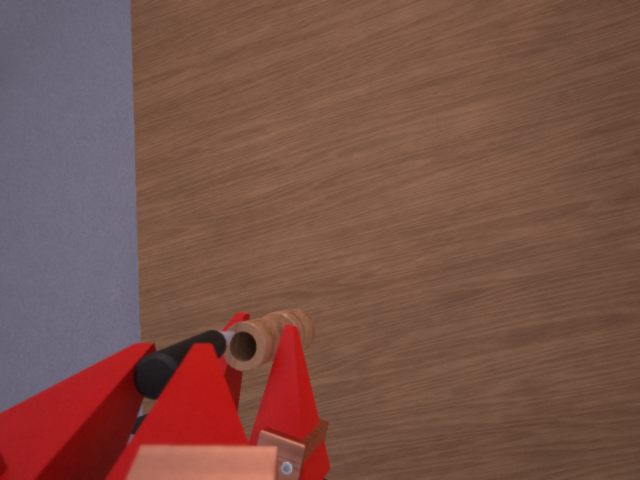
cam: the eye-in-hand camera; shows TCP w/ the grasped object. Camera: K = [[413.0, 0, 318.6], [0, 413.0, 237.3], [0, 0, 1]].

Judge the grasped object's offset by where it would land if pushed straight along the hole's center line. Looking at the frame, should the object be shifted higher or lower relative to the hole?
Lower
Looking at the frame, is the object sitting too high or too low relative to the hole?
Too high
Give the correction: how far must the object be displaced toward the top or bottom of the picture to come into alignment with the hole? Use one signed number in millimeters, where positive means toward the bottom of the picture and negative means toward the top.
+6 mm
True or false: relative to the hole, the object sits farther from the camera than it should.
True
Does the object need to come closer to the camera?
Yes.
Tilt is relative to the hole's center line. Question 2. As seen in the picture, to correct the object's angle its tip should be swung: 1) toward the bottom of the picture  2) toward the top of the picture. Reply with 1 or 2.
1
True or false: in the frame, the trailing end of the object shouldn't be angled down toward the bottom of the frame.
True
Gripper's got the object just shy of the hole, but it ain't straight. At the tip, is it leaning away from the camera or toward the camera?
Away
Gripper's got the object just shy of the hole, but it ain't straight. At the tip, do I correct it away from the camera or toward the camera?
Toward
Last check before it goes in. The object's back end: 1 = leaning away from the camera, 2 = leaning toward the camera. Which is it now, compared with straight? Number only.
2
